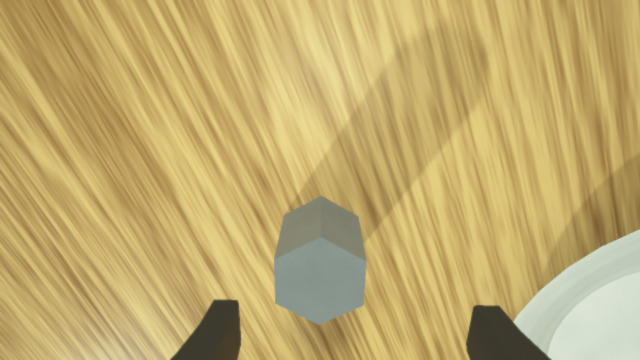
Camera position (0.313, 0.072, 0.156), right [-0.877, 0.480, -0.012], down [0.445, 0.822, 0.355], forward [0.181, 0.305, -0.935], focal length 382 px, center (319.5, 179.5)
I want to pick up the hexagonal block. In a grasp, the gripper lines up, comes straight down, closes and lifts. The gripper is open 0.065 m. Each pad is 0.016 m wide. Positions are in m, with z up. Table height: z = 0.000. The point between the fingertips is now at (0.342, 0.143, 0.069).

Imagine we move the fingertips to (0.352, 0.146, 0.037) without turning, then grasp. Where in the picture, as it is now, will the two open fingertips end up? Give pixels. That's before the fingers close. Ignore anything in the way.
(238, 275) and (413, 279)

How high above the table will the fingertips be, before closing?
0.037 m

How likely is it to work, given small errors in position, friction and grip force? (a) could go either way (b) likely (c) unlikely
a

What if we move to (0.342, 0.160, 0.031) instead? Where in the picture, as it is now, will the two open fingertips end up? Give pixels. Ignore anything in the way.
(283, 283) and (450, 286)

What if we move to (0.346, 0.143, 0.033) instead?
(249, 258) and (423, 261)

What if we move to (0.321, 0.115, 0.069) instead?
(248, 208) and (507, 213)
